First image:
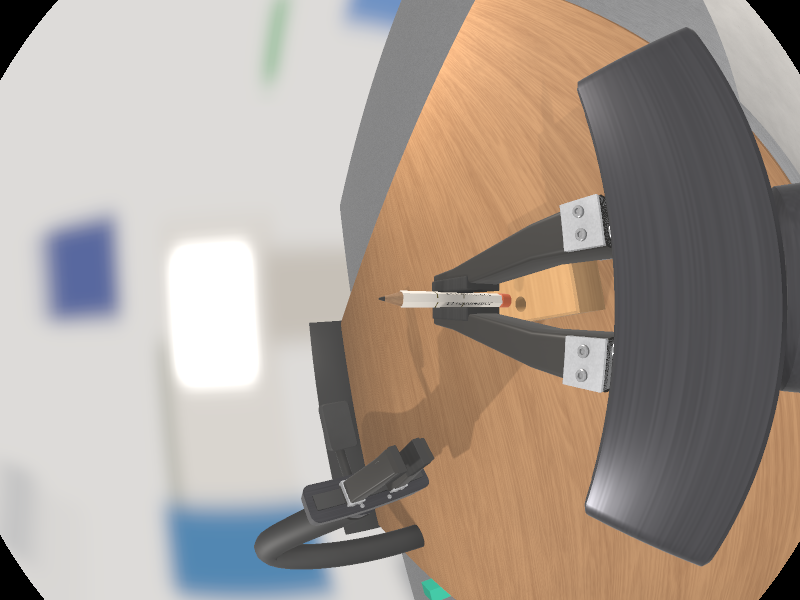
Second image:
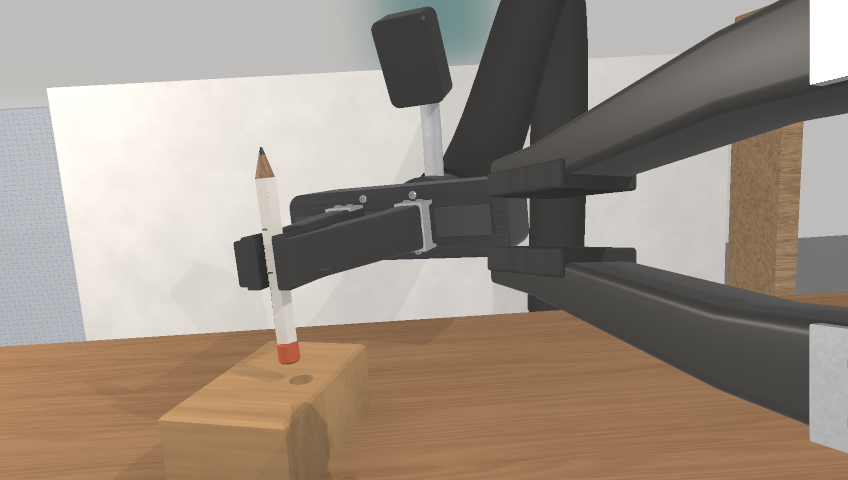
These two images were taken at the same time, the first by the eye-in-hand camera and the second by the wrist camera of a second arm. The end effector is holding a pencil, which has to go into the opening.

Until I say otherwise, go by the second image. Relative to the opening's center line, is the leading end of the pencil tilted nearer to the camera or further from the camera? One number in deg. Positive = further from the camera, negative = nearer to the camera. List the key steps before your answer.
If it were straight, the pencil would be seen about 70° from end-on
It's seen about 73° from end-on
Its tail end leans 73 - 70 = 3° further from the camera, so its leading end points nearer to the camera
So: -3
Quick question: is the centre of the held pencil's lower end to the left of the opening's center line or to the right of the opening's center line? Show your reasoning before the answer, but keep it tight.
Leading end at [289, 361], opening at [301, 379]
Gap along the axis ≈ 9.7 mm
Pushed straight in, it lands at [291, 381]
Its miss has a component of 10.0 px to the left
Scale that way ≈ 2.25 px/mm
Offset = 10.0 / 2.25 = 4.4 mm
So: left
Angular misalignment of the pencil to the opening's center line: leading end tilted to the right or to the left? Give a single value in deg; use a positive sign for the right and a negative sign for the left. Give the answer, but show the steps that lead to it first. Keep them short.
Leading end at [289, 361]
50 mm back along its center line: [275, 252]
If it were straight, that would be at [279, 253]
The difference has a component of 4.0 px to the left
At about 2.34 px/mm, that's 4.0 / 2.34 = 1.7 mm
Its tail end leans asin(1.7 / 50) = 2° that way, so its leading end points to the right
So: 2
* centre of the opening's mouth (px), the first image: [520, 304]
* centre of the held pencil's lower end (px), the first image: [507, 300]
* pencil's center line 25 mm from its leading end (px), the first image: [481, 300]
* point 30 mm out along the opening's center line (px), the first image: [489, 306]
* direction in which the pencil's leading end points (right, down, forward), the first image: [0.92, 0.00, 0.38]
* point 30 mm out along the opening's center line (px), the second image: [295, 316]
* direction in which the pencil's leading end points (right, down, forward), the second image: [0.10, 0.99, 0.13]
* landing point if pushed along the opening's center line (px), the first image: [517, 300]
